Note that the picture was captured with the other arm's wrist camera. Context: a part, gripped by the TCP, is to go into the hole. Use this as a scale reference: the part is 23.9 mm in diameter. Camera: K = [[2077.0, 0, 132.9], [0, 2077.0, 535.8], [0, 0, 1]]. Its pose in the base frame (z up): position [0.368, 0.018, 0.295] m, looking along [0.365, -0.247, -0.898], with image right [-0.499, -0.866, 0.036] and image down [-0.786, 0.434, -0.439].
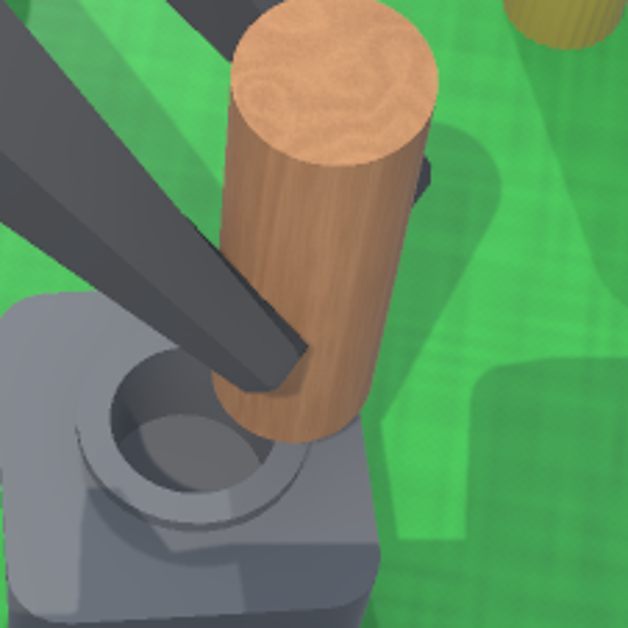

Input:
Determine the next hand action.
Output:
Tilt the part's top 3.8° away from the viewer, pivoting on its leading end. Shift the part 13 mm to the left and 9 mm toward the viewer. Then slide it straight in.
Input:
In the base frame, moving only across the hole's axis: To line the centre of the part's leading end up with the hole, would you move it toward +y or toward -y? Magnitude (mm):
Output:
16 mm +y
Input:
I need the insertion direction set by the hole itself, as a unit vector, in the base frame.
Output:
[0.00, 0.00, -1.00]
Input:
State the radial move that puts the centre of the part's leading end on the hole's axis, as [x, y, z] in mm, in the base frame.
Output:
[1.0, 16.0, 0.0]
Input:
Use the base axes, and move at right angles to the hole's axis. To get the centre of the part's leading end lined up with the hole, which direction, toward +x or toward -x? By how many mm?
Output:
1 mm +x
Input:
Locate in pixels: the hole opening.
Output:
[193, 419]
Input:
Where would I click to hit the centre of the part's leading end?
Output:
[291, 369]
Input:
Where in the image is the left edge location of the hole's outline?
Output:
[111, 405]
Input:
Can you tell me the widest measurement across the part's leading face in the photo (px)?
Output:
162
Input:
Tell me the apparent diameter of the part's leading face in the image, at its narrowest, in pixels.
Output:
143
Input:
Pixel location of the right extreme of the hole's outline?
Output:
[277, 432]
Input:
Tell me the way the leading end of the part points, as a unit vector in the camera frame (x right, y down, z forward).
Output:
[0.00, 0.38, 0.92]
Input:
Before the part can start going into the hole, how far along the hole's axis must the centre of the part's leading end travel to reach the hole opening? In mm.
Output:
3 mm
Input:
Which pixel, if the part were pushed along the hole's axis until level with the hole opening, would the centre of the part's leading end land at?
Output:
[289, 379]
